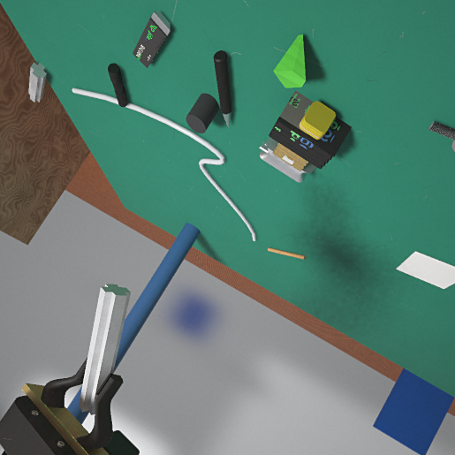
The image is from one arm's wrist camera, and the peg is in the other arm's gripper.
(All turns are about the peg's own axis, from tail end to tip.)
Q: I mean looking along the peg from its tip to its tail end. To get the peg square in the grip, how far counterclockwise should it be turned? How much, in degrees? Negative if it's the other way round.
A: +17
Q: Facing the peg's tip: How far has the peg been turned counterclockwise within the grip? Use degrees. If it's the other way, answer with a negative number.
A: -17
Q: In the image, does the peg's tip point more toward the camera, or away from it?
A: Toward
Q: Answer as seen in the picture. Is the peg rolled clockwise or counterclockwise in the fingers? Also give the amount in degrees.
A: 17 degrees clockwise
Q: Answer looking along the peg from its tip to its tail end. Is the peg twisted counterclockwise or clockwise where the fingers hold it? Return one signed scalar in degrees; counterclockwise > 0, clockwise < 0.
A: -17
